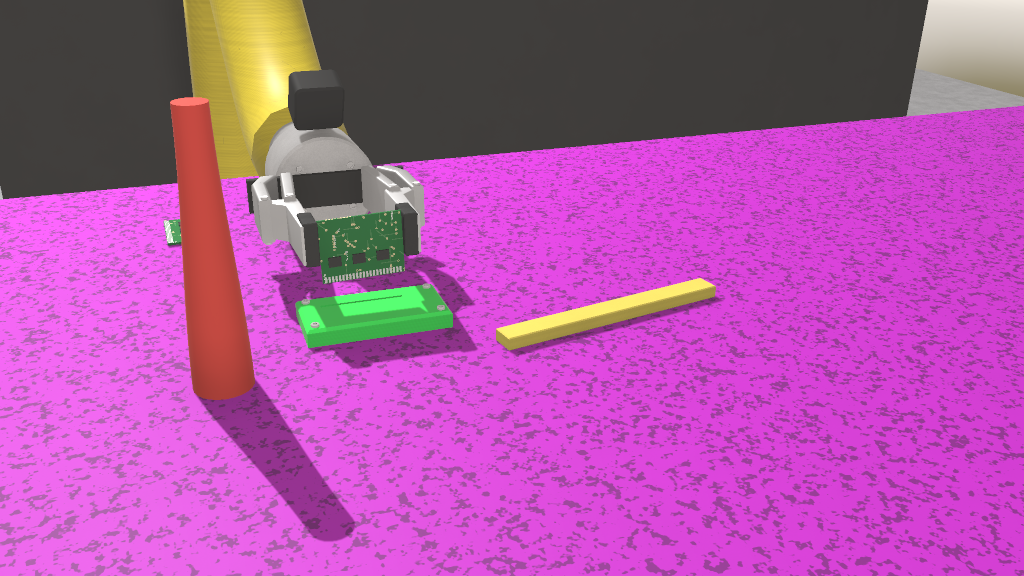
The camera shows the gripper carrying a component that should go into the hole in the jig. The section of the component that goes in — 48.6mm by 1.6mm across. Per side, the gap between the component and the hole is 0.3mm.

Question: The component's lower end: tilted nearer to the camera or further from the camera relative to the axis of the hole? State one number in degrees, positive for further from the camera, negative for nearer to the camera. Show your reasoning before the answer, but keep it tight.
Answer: Lower end at (364, 277)
30 mm back along its center line: (360, 229)
If it were straight, that would be at (361, 229)
The difference has a component of 0.1 px nearer to the camera
At about 0.62 px/mm, that's 0.1 / 0.62 = 0.2 mm
Its top leans asin(0.2 / 30) = 0° that way
So: 0
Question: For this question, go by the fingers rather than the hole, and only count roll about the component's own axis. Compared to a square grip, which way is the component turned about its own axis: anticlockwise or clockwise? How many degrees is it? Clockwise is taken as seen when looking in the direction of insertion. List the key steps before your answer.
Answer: Across its lower end, its midline runs from (323, 283) to (403, 271)
Square in the fingers, that would run from (323, 283) to (403, 271)
So it's rolled about 0°
So: 0 degrees
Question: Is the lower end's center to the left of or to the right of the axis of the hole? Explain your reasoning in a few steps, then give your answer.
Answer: Lower end at (364, 277), hole at (362, 301)
Gap along the axis ≈ 17.3 mm
Pushed straight in, it lands at (365, 303)
Its miss has a component of 3.6 px to the right
Scale that way ≈ 1.7 px/mm
Offset = 3.6 / 1.7 = 2.1 mm
So: Right
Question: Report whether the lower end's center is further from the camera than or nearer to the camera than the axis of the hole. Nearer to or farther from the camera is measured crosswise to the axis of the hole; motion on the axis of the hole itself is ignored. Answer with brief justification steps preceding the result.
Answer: Lower end at (364, 277), hole at (362, 301)
Gap along the axis ≈ 17.3 mm
Pushed straight in, it lands at (365, 303)
Its miss has a component of 3.0 px nearer to the camera
Scale that way ≈ 0.71 px/mm
Offset = 3.0 / 0.71 = 4.2 mm
So: Nearer
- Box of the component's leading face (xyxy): [323, 270, 404, 284]
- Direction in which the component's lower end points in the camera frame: [0.02, 0.91, 0.42]
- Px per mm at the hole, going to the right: 1.7
